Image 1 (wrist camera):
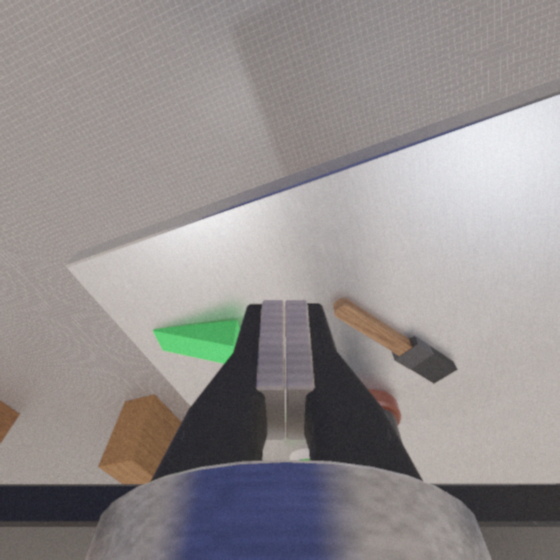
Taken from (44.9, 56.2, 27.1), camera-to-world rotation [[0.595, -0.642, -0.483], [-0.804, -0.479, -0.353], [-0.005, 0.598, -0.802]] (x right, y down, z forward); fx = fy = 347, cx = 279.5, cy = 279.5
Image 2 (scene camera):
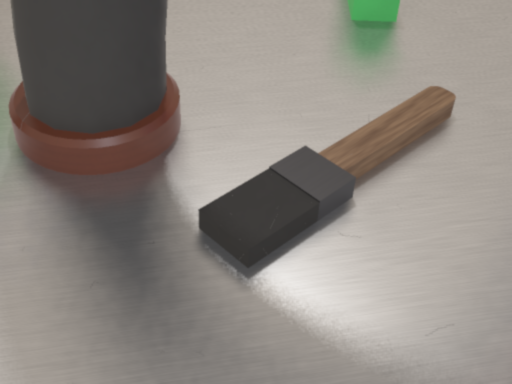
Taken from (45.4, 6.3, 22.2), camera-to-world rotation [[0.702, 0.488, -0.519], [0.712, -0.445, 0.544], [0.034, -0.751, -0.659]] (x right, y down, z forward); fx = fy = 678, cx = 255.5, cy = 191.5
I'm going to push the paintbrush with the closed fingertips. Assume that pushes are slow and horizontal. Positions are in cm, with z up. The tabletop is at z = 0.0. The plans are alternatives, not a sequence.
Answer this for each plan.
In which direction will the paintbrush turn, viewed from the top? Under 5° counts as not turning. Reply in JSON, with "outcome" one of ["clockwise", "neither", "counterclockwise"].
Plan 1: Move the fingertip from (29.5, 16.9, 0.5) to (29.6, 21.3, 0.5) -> {"outcome": "neither"}
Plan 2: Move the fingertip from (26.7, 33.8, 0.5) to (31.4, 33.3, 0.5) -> {"outcome": "clockwise"}
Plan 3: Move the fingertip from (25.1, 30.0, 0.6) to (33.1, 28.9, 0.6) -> {"outcome": "clockwise"}
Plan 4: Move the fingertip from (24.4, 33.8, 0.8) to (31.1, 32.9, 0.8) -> {"outcome": "clockwise"}
